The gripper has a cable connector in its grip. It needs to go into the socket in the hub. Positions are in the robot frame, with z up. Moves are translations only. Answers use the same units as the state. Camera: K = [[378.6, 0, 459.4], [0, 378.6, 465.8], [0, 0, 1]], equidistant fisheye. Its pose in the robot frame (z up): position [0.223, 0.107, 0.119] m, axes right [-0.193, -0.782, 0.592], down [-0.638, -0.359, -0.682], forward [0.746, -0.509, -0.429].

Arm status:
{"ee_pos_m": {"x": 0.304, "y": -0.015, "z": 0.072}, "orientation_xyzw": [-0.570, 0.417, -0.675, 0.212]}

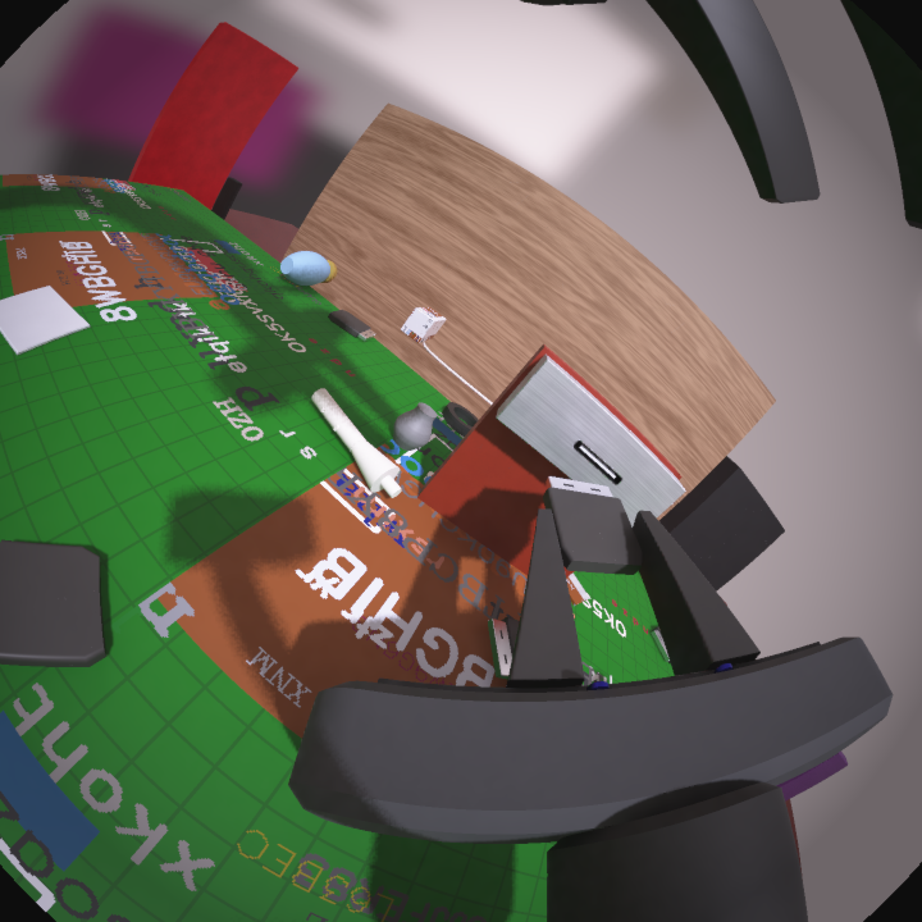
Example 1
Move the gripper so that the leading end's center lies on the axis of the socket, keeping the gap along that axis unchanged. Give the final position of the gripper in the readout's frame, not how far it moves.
{"x": 0.301, "y": -0.022, "z": 0.082}
